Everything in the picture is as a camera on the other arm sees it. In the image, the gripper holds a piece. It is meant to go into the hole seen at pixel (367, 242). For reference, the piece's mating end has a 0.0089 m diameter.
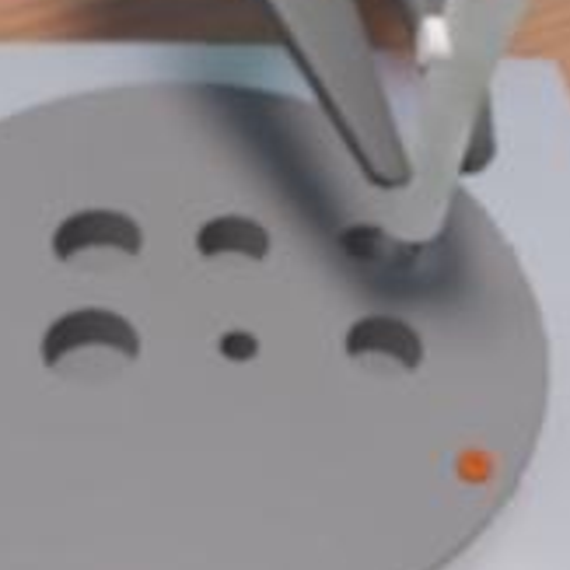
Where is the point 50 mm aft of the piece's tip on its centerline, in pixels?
[468, 49]

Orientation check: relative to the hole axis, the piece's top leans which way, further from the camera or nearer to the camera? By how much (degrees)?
Nearer, 8 deg

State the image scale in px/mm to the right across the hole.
5.2

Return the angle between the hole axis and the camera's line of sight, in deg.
46 deg

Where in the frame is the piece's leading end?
[396, 248]

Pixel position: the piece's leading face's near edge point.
[392, 266]

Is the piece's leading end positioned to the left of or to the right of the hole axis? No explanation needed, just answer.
Right

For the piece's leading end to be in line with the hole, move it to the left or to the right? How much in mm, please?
Left, 6 mm

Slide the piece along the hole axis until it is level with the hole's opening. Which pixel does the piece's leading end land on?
[388, 283]

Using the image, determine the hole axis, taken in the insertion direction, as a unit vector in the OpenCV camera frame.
[-0.10, 0.66, 0.75]

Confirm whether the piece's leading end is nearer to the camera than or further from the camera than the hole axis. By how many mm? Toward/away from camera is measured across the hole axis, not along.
Nearer, 10 mm

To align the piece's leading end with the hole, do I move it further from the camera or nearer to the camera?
Further

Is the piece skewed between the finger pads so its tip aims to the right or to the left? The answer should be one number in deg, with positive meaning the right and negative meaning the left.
0

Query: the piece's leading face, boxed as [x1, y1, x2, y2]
[373, 229, 419, 267]

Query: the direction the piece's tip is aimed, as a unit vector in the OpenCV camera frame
[-0.15, 0.53, 0.84]

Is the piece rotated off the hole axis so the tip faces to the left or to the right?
Left
